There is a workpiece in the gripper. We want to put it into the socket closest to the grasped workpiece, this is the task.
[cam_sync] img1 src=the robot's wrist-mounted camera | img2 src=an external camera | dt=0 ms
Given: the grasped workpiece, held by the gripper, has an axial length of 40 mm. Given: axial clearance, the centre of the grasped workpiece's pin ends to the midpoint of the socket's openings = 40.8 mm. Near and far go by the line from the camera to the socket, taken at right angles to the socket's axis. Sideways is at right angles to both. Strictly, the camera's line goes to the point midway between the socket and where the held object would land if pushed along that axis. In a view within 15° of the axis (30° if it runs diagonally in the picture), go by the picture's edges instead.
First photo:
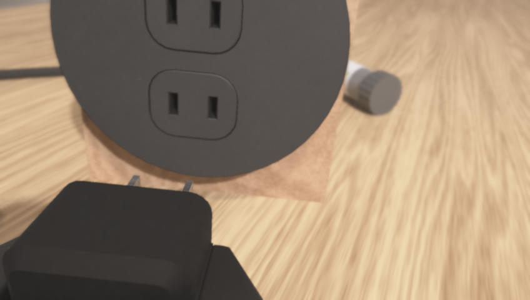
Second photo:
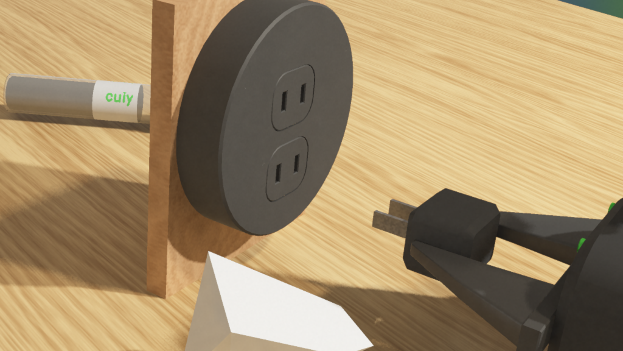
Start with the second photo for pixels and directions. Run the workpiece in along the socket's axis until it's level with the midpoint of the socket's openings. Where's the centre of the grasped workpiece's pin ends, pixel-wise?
(289, 180)
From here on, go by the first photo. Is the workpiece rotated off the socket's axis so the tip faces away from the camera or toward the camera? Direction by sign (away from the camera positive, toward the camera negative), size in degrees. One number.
0
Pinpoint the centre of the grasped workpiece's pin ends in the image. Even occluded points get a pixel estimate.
(164, 188)
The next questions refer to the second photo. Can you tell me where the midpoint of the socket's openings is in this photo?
(287, 169)
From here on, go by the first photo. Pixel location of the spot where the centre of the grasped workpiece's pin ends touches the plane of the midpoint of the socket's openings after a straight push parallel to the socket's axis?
(198, 122)
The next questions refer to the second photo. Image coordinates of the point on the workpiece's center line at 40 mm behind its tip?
(482, 247)
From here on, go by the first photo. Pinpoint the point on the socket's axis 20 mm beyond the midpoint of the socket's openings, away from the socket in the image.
(177, 131)
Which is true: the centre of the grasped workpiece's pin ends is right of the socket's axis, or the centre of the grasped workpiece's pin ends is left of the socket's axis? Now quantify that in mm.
right, 4 mm
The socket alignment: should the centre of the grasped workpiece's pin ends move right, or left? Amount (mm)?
left, 4 mm
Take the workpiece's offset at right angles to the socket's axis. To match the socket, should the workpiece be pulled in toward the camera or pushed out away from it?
Pulled in
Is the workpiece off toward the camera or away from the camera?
away from the camera
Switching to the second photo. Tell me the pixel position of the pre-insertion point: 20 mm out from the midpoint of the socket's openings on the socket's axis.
(332, 184)
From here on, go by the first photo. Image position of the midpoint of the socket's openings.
(192, 106)
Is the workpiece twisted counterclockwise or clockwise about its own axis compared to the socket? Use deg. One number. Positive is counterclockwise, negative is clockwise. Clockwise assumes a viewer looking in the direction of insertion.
0
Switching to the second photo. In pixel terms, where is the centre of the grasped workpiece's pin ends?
(381, 212)
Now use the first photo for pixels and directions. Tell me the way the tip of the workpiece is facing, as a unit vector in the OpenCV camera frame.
[0.06, -0.45, 0.89]
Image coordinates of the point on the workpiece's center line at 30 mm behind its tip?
(118, 276)
